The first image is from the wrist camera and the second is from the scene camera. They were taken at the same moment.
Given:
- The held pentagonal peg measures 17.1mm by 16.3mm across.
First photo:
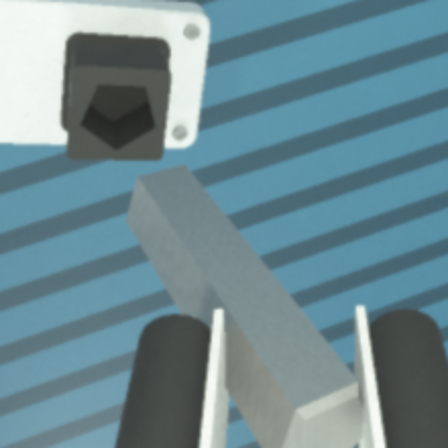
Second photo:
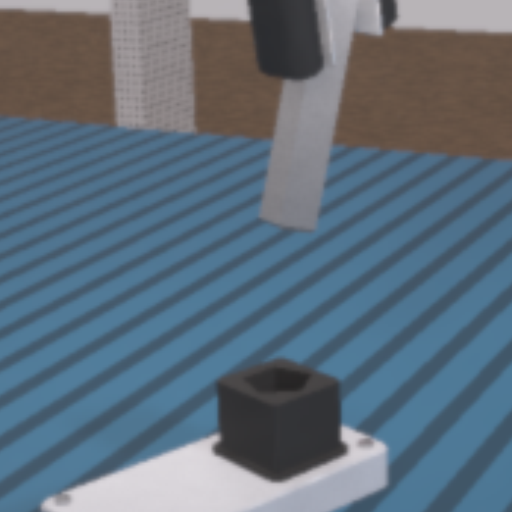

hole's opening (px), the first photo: [119, 115]
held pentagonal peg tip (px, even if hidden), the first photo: [161, 196]
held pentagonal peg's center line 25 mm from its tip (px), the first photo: [207, 262]
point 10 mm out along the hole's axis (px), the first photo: [121, 130]
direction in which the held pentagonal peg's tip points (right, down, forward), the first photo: [-0.49, -0.36, 0.79]
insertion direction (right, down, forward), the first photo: [-0.25, -0.34, 0.91]
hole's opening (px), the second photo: [278, 380]
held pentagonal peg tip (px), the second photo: [289, 227]
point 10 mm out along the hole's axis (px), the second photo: [277, 347]
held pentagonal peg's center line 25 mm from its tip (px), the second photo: [305, 140]
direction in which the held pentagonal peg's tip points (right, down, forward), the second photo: [-0.18, 0.98, 0.09]
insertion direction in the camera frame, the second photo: [0.03, 0.97, 0.24]
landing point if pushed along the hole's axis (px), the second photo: [294, 373]
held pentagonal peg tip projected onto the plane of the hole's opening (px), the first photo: [144, 114]
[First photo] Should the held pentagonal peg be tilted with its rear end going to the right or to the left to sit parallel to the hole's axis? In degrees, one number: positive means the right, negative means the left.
-14
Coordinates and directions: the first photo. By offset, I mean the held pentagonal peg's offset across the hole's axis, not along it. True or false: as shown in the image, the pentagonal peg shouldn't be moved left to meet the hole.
False
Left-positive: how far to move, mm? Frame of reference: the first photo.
7 mm
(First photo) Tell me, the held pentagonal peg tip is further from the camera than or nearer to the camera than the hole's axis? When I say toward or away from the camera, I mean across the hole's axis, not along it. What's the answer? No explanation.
further
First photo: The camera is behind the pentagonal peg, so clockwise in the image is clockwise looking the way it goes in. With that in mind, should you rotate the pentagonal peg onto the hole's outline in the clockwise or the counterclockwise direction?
Rotate it in the clockwise direction.
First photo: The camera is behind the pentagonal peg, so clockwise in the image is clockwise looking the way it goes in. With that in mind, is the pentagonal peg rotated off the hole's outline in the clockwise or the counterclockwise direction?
It's rotated off in the counterclockwise direction.
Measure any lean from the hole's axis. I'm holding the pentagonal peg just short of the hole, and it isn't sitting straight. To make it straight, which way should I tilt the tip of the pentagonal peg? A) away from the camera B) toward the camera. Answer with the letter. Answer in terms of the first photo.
A
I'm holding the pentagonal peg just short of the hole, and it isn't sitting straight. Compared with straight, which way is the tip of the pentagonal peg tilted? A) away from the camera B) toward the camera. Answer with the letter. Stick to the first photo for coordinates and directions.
B
